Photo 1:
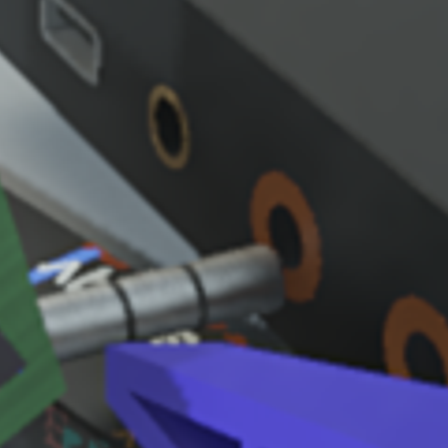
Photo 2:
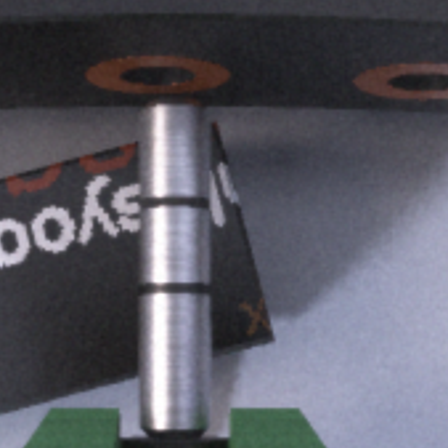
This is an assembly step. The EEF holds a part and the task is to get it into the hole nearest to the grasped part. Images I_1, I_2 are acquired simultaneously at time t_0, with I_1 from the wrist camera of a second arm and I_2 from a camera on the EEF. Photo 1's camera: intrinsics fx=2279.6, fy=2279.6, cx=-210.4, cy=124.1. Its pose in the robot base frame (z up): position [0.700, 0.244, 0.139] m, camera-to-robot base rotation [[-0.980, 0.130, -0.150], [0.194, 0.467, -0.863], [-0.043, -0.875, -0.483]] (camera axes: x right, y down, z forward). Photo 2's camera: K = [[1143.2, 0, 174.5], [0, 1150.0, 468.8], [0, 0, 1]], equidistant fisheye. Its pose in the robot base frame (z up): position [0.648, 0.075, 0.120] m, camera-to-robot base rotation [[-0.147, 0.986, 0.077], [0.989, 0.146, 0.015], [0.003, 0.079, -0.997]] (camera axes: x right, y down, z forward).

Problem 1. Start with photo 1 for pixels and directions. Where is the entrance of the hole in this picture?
[285, 236]

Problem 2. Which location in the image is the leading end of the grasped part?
[276, 275]

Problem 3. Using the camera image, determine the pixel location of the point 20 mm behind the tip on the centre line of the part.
[86, 321]

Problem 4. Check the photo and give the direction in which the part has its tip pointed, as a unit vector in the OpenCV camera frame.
[0.94, -0.20, 0.27]

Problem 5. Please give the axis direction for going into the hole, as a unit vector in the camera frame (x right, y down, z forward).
[0.94, -0.20, 0.27]

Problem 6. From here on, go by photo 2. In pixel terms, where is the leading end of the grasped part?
[174, 102]

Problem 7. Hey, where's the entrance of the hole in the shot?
[157, 75]

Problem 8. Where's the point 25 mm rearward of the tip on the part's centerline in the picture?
[174, 381]

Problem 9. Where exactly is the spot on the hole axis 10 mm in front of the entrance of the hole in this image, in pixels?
[157, 187]

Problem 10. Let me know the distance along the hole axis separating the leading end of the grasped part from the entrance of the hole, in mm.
2 mm

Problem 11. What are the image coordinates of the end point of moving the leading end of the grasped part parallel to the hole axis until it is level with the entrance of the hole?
[174, 84]

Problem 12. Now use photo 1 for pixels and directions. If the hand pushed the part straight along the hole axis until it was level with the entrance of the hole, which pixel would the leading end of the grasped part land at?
[291, 271]

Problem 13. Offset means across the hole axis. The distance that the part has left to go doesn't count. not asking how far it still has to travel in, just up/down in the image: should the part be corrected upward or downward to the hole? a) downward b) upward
b

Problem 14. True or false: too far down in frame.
True

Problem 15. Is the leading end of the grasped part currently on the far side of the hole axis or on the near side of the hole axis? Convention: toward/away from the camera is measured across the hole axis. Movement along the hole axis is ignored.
far side

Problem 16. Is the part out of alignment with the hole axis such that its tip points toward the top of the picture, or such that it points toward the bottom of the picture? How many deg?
0.0°
